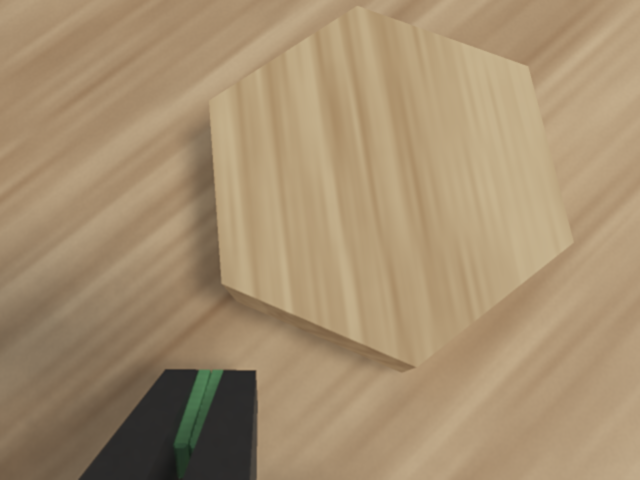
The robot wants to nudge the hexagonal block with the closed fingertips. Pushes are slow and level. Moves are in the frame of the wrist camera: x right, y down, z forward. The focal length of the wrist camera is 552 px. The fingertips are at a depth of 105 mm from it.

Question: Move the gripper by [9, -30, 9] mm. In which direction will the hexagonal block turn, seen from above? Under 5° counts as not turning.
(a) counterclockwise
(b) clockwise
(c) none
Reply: b

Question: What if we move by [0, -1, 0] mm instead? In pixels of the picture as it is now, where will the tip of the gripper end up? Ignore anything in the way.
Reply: [213, 376]
